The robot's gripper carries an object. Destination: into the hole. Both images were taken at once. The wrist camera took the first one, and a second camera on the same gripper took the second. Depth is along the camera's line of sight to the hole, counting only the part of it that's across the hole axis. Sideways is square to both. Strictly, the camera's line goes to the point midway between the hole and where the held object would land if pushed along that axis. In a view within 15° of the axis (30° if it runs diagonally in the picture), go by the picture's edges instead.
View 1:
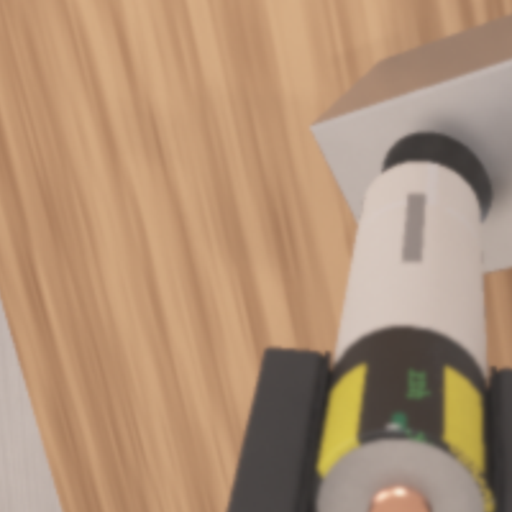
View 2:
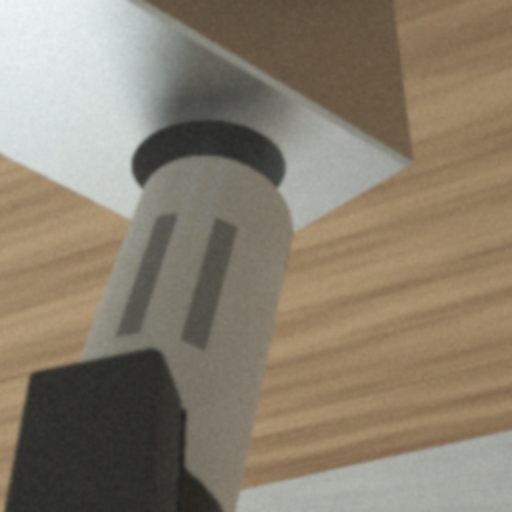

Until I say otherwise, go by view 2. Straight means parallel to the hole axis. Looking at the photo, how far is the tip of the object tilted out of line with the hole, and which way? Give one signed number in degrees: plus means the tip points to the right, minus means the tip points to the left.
10°

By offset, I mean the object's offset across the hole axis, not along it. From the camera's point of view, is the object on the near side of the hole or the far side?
The near side.

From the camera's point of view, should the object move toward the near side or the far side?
Toward the far side.

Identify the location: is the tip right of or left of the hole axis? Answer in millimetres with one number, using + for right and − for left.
+1

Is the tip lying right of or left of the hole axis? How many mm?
right, 1 mm

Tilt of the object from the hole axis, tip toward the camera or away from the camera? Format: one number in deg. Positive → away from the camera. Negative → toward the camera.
+17
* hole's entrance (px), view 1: (435, 185)
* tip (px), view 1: (420, 215)
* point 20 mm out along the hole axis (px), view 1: (394, 241)
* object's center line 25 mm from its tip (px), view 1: (415, 293)
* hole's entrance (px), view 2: (208, 168)
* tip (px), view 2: (215, 218)
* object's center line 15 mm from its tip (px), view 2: (193, 293)
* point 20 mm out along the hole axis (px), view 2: (207, 294)
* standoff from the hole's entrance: 9 mm
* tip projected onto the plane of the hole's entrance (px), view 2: (215, 164)
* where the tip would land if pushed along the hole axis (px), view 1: (437, 191)
